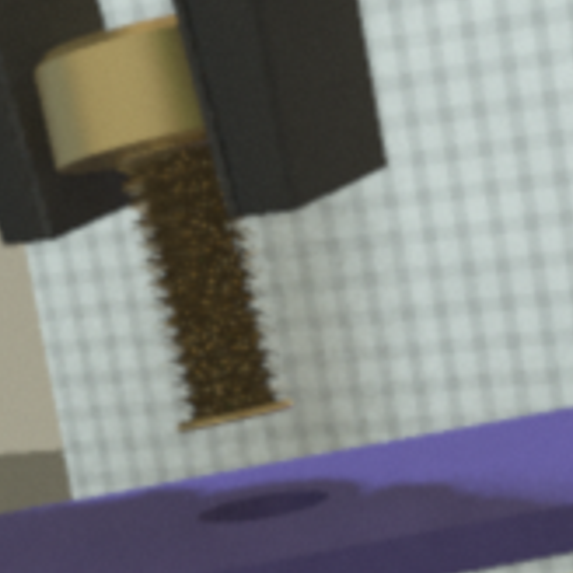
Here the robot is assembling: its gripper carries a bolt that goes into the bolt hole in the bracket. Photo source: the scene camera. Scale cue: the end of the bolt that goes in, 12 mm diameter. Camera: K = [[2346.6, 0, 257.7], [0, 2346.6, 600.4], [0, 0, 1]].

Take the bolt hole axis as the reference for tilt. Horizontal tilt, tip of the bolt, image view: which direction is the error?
Right
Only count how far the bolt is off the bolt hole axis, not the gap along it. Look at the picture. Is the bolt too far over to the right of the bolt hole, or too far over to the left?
left
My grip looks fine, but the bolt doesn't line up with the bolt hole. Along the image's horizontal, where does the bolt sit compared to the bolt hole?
To the left of it.
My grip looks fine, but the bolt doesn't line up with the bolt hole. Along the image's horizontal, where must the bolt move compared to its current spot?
To the right of it.
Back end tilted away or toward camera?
away
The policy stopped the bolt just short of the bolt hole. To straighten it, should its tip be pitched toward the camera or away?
Its tip should be pitched away from the camera.
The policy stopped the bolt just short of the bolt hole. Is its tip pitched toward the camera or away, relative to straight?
Its tip is pitched toward the camera.
